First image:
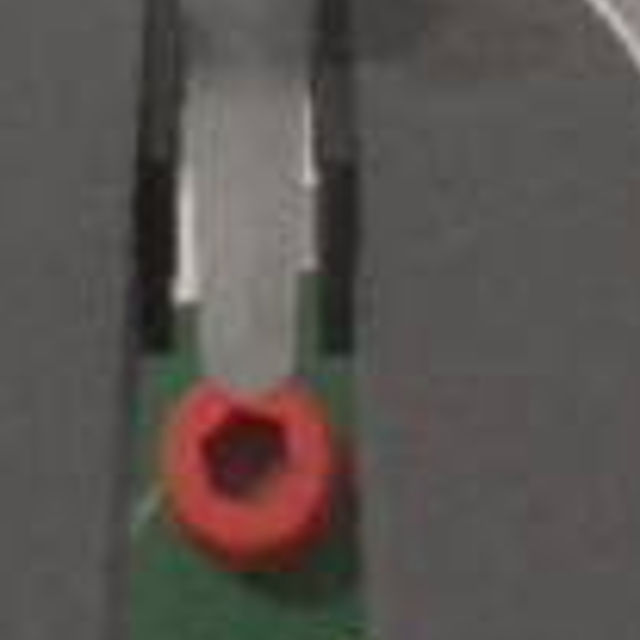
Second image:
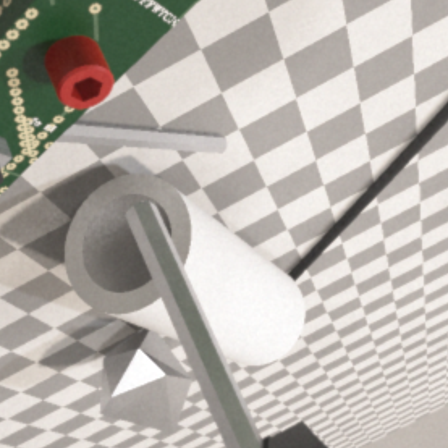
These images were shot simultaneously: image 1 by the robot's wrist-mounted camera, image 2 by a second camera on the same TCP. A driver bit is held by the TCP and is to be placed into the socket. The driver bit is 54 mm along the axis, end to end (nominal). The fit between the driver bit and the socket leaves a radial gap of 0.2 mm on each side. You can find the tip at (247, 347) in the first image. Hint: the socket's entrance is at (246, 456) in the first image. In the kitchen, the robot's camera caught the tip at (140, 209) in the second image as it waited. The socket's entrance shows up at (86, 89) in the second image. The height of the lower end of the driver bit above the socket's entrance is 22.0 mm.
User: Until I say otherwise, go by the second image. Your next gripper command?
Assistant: Roll the driver bit 14° counterclockwise, as seen from its rear end. Then slide it straight in.
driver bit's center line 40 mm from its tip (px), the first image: (247, 32)
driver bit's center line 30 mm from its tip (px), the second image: (227, 405)
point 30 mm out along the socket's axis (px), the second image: (161, 257)
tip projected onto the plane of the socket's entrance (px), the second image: (86, 90)
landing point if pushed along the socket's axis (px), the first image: (247, 454)
